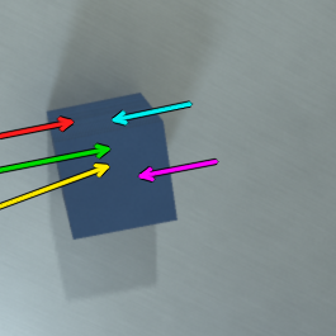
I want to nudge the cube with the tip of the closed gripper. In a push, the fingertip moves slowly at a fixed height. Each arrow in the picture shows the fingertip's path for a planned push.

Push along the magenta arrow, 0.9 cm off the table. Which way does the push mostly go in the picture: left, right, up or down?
left

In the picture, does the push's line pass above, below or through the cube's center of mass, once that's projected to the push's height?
Below it

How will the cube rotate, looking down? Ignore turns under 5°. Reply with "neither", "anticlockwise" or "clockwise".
clockwise
